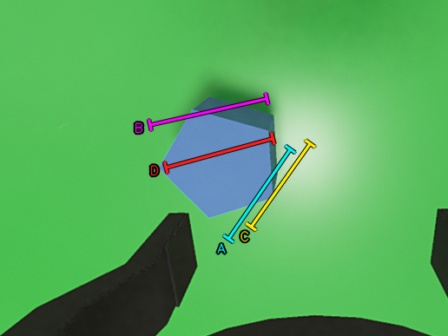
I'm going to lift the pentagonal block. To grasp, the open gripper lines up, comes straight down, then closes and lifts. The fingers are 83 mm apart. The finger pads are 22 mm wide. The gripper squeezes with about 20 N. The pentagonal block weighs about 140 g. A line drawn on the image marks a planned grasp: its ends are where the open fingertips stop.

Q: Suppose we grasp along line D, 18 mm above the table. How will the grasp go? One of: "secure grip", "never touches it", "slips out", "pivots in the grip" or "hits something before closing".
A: hits something before closing
